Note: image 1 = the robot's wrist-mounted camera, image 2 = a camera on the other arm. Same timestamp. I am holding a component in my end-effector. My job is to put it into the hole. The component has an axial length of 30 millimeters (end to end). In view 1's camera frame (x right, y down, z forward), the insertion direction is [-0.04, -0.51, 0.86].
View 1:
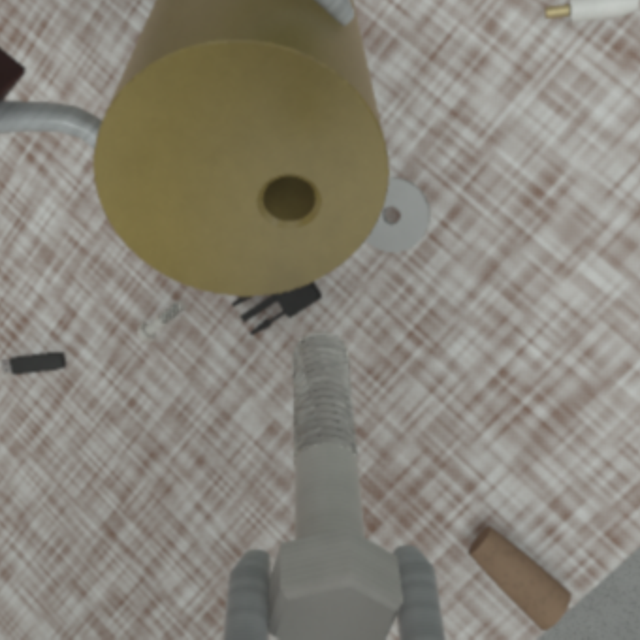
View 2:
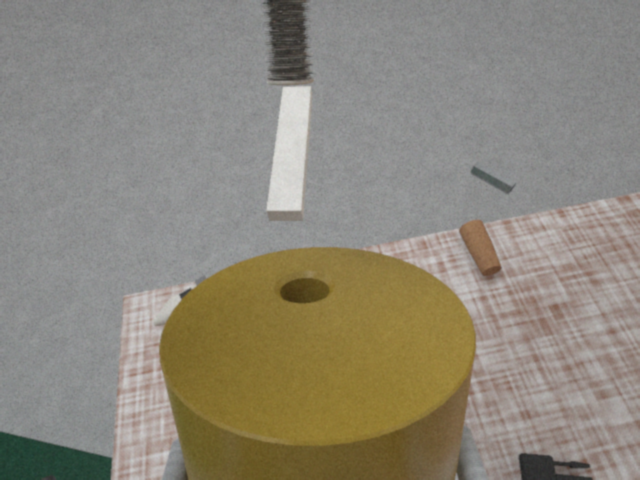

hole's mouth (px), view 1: (289, 202)
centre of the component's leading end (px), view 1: (320, 351)
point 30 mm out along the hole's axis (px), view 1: (290, 356)
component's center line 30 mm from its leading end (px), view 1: (334, 624)
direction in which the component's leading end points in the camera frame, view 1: [-0.04, -0.51, 0.86]
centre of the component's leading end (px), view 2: (290, 82)
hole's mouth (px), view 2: (304, 286)
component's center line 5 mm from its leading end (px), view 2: (288, 37)
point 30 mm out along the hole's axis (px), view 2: (292, 56)
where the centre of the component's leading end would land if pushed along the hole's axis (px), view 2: (301, 272)
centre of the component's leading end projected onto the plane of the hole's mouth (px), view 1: (313, 216)
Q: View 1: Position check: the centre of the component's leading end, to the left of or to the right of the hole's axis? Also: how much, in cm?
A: right, 0.3 cm
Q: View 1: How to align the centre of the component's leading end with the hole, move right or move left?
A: left
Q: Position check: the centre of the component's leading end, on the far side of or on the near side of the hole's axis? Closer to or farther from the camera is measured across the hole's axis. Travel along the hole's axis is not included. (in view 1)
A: far side
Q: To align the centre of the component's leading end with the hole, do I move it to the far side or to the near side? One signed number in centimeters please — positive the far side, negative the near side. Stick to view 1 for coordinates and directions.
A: -0.2
